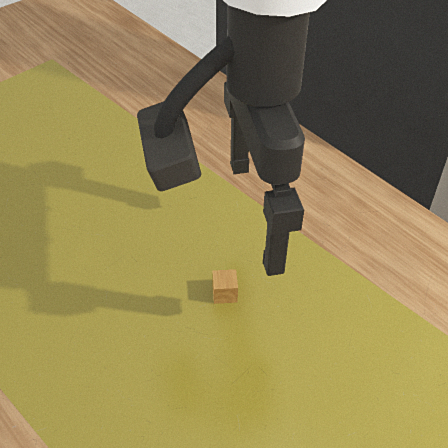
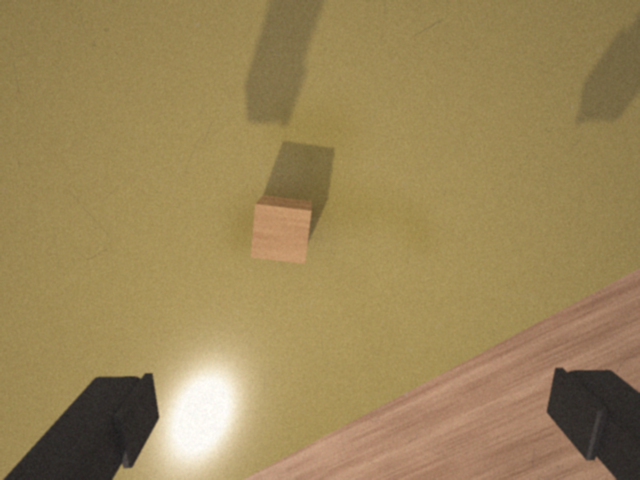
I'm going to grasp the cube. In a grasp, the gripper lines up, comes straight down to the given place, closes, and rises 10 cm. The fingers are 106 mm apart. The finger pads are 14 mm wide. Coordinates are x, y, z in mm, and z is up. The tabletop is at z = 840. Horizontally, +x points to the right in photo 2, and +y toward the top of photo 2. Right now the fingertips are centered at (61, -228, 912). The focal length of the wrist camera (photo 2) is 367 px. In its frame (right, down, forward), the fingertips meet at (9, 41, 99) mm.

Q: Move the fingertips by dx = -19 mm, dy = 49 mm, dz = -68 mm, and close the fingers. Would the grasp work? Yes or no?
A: No
